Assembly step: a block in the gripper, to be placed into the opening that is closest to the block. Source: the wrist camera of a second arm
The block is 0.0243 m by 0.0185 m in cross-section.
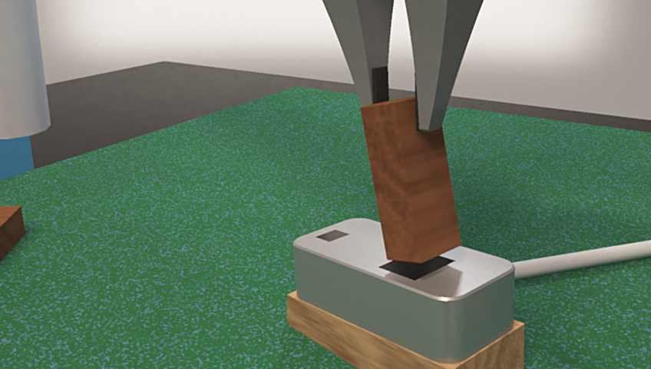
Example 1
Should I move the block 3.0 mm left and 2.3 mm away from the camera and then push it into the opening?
Not yet. Swing the block's back end 8.3 degrees right and 7.3 degrees towards the camera, pivoting on its leading end. Then make that move, and guide it straight in.

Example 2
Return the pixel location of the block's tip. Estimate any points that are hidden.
[424, 253]

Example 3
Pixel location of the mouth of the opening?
[416, 263]

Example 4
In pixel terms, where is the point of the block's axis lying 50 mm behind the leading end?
[403, 129]

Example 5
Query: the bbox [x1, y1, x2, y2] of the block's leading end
[388, 243, 460, 263]

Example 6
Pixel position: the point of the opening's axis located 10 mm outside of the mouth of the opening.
[416, 240]

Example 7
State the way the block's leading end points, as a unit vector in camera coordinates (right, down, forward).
[0.18, 0.98, 0.12]

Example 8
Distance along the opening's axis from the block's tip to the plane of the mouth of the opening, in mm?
5.7 mm

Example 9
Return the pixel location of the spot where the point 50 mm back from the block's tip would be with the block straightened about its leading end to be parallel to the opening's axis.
[422, 130]

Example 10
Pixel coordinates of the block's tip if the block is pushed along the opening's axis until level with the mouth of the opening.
[424, 266]
